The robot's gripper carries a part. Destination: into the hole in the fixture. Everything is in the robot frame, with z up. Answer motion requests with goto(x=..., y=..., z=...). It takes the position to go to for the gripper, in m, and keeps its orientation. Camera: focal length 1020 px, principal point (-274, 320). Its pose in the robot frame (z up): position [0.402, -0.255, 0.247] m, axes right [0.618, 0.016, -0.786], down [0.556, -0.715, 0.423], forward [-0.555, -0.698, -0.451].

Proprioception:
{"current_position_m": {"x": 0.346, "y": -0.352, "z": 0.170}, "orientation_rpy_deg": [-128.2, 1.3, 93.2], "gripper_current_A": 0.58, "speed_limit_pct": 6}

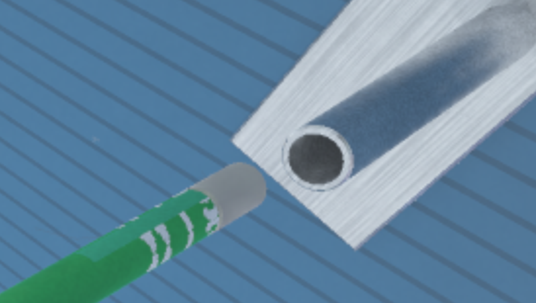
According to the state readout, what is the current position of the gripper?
{"x": 0.346, "y": -0.352, "z": 0.170}
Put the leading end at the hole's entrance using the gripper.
goto(x=0.348, y=-0.355, z=0.149)
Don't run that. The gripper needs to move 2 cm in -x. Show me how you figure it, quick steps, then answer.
Now at {"x": 0.346, "y": -0.352, "z": 0.170}
Move by {"x": -0.020, "y": 0.000, "z": 0.000}
x: 0.346 - 0.020 = 0.326
y: -0.352 + 0.000 = -0.352
z: 0.170 + 0.000 = 0.170
So: goto(x=0.326, y=-0.352, z=0.170)
